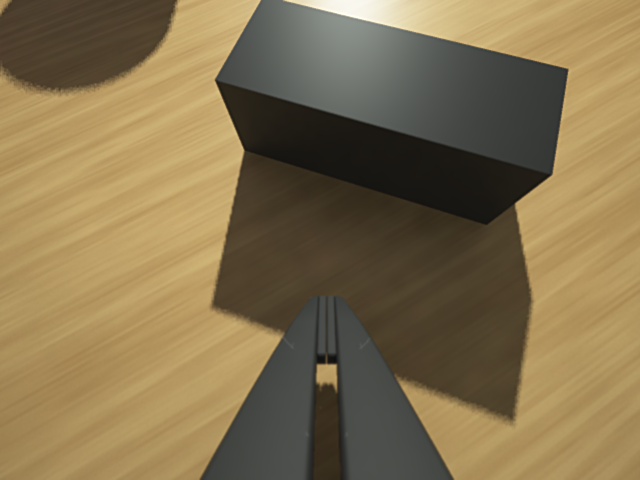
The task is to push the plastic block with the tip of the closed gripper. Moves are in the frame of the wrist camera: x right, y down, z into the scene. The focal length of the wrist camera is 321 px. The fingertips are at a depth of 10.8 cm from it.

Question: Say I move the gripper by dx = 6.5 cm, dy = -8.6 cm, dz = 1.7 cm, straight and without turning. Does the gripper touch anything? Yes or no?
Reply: Yes
